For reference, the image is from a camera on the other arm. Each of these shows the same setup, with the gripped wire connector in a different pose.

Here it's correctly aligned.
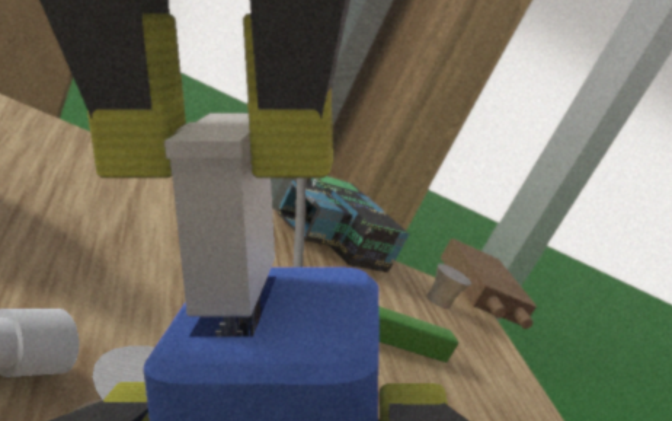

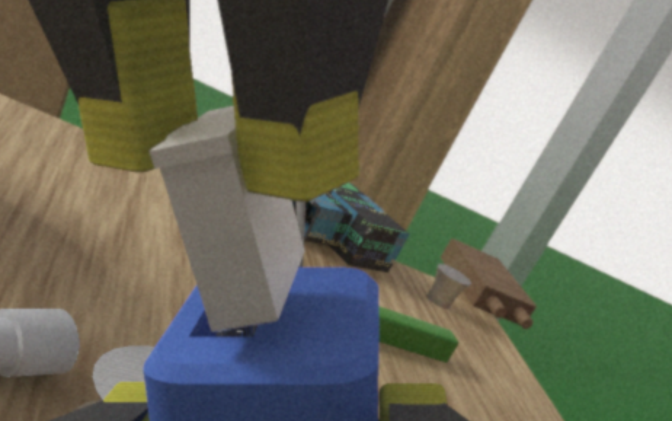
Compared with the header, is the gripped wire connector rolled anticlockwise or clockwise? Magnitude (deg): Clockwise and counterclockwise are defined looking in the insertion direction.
Clockwise, 2 degrees
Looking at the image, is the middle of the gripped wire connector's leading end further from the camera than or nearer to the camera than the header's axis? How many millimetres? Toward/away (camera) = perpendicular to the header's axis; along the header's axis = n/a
Nearer, 8 mm
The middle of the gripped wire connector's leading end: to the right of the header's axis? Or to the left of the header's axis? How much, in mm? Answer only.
Right, 4 mm
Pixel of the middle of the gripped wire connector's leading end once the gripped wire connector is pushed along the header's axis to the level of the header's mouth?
(265, 321)
